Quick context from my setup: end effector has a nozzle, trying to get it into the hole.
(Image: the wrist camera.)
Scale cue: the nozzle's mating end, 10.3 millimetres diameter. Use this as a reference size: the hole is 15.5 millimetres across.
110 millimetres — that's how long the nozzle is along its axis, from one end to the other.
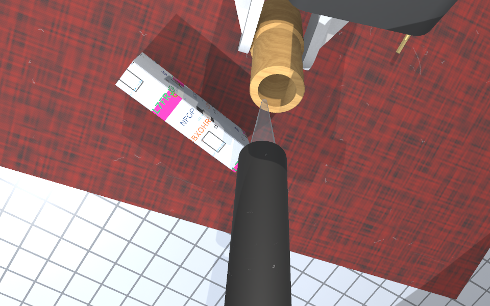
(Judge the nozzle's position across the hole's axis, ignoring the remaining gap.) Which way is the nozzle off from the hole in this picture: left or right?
left

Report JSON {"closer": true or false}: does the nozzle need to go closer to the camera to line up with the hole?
{"closer": true}

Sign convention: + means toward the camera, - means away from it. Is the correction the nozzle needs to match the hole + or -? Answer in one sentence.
The correction is +.

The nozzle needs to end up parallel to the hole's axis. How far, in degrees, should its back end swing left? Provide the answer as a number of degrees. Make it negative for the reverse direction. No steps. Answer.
0
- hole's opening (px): (277, 90)
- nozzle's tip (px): (264, 101)
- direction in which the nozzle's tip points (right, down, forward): [0.06, -0.66, 0.75]
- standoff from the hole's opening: 6.0 mm
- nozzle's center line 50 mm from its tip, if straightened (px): (260, 193)
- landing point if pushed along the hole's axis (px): (264, 92)
